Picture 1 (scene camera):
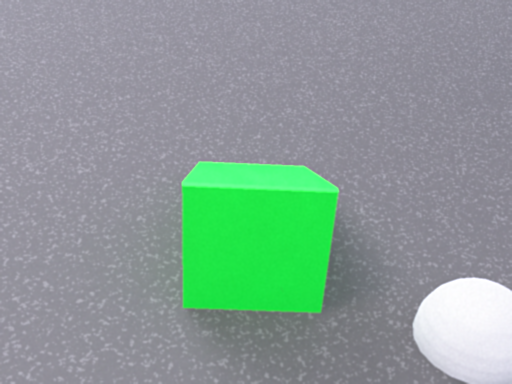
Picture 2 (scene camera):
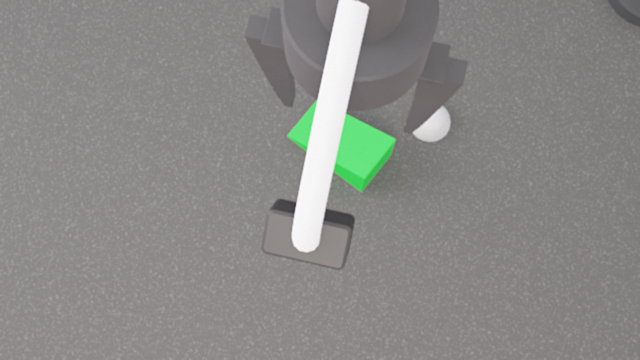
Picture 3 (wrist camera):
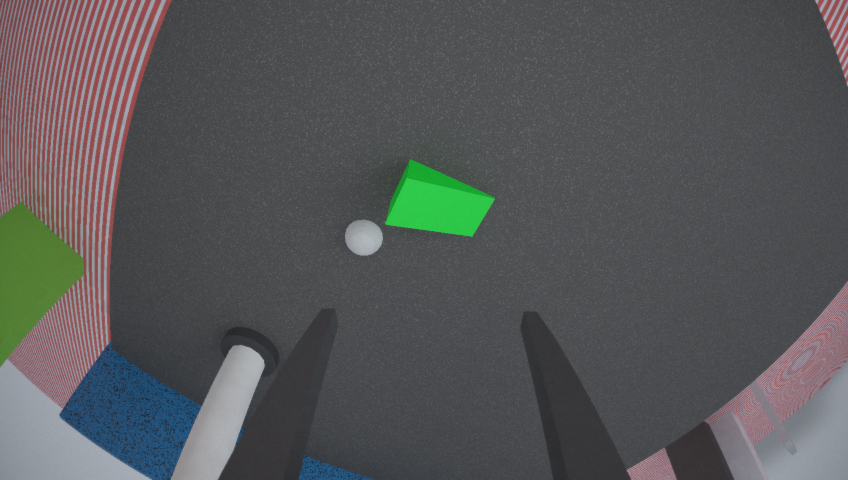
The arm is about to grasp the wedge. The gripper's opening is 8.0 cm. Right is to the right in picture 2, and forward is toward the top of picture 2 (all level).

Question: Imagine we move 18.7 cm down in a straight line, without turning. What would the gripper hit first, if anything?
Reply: Nothing
